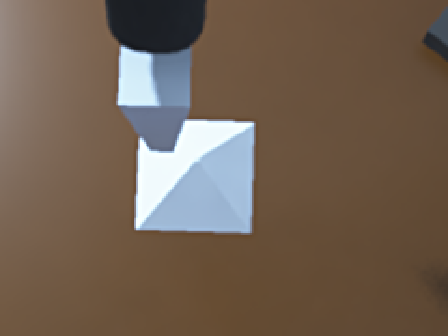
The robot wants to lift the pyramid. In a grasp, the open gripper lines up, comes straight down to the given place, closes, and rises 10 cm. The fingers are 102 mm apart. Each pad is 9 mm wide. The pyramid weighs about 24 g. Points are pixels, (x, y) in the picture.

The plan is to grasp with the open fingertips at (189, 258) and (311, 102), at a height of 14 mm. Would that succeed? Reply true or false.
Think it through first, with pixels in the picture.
Way in: clear.
Between the pads: nothing. They close 3 mm short of it.
Answer: false
